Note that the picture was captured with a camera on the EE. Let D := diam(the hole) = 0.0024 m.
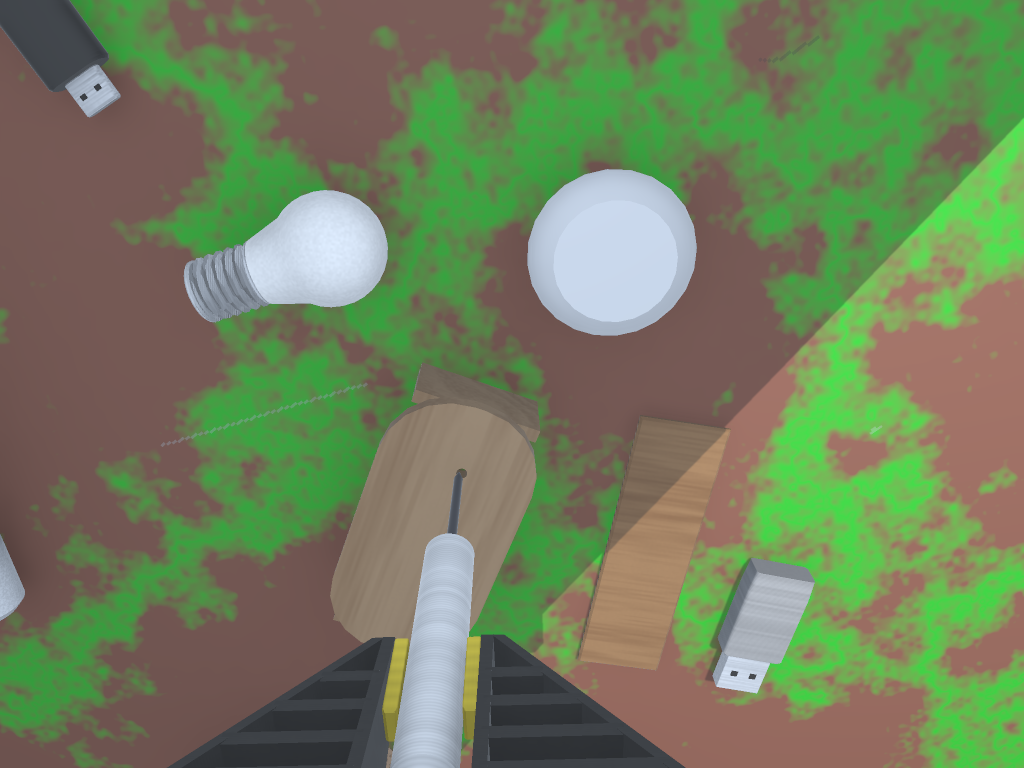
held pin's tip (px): [459, 472]
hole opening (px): [461, 473]
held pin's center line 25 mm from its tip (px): [451, 538]
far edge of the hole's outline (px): [461, 478]
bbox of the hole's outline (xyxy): [456, 468, 467, 478]
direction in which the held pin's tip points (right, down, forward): [0.00, -0.41, 0.91]
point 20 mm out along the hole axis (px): [457, 523]
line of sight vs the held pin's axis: 31 deg
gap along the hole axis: 0.0 cm
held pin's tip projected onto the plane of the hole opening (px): [459, 472]
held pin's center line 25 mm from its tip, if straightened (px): [452, 536]
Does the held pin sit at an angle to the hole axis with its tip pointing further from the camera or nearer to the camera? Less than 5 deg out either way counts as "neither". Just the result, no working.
neither
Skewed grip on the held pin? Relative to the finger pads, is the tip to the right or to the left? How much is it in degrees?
0 deg
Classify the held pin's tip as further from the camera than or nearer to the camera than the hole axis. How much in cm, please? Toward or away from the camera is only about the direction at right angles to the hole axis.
0.0 cm
